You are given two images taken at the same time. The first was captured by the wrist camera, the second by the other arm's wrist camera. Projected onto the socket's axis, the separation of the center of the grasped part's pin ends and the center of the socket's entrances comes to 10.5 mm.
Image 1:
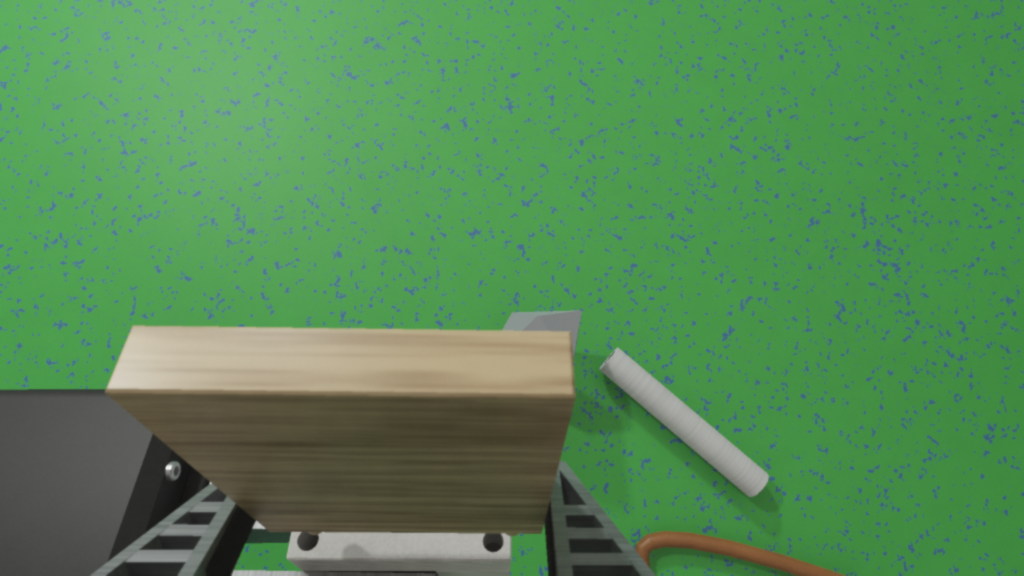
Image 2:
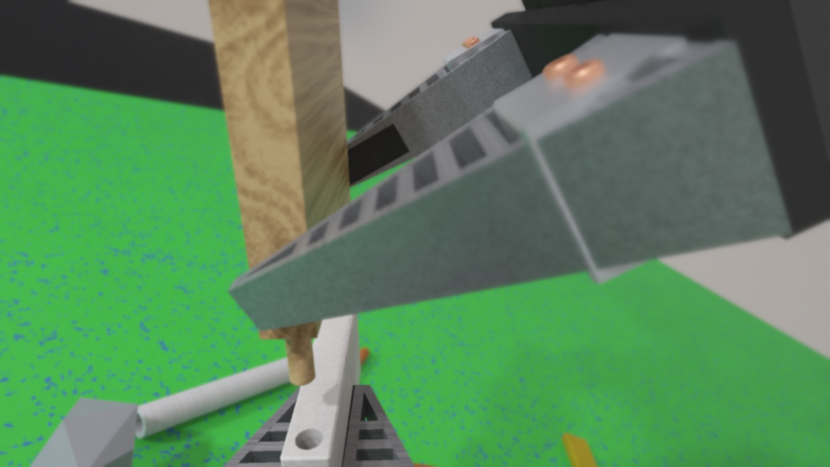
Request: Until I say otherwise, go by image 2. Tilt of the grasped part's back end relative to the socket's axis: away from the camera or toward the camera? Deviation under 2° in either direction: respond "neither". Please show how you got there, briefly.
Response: If it were straight, the grasped part would be seen about 59° from end-on
It's seen about 59° from end-on
Its back end leans 59 - 59 = 0°
=> neither
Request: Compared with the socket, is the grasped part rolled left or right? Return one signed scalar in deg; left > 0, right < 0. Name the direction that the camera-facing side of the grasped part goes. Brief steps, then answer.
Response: Across its tip, its midline runs from (311, 315) to (331, 314)
Matched to the socket, that would run from (311, 315) to (331, 314)
So it's rolled about 0°
=> 0
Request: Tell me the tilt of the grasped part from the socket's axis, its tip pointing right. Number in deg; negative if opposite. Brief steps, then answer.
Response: Tip at (321, 314)
50 mm back along its center line: (301, 96)
If it were straight, that would be at (301, 96)
The difference has a component of 0.0 px left
At about 5.19 px/mm, that's 0.0 / 5.19 = 0.0 mm
Its back end leans asin(0.0 / 50) = 0° that way
=> 0
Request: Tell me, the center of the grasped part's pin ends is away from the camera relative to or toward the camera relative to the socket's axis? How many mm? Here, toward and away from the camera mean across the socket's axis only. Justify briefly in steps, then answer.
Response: Image 2: tip at (321, 314), socket at (326, 363)
Image 1: tip at (414, 525), socket at (400, 540)
Let g be the gap along the axis, d the offset away from image 2's camera, and s the offset to the right in image 2
s ≈ -0.1 mm
In image 2 it looks 11.1 mm out along the axis: 0.8 g + 0.6 d = 11.1
In image 1 it looks 4.3 mm across the axis (right is positive): 0.93 d - 0.37 s = 4.3
Solving: g = 10.4 mm, d = 4.6 mm
=> 4.6 mm away
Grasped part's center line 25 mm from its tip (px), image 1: (401, 494)
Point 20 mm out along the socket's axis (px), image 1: (389, 519)
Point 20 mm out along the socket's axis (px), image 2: (319, 288)
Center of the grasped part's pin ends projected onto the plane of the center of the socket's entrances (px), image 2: (325, 351)
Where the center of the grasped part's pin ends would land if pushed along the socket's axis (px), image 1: (419, 536)
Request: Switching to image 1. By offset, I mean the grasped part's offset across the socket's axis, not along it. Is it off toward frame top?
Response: Yes
